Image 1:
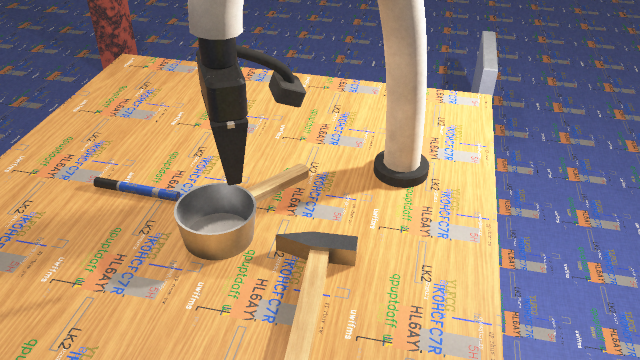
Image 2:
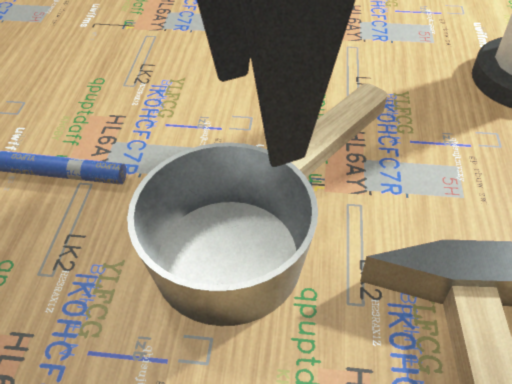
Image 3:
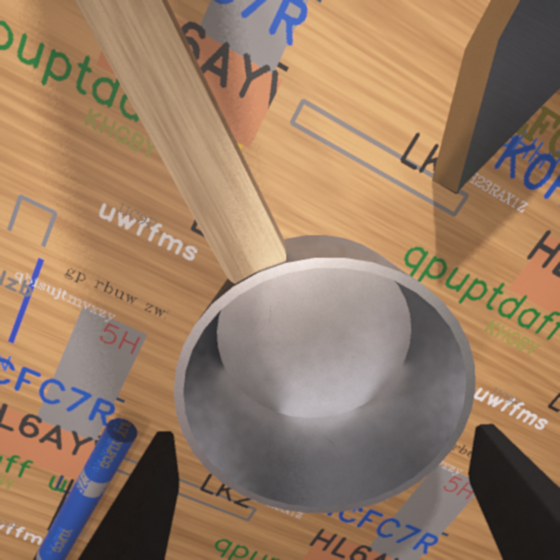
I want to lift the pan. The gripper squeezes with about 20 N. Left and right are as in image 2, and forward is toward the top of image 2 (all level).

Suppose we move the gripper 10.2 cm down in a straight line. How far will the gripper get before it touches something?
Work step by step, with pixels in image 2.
Path of the gripper's tip: [258, 116] to [259, 231]
Height above the table: 11.0 cm to 0.8 cm
After 5.8 cm, a finger hits the pan at [246, 146].
Answer: About 5.8 cm
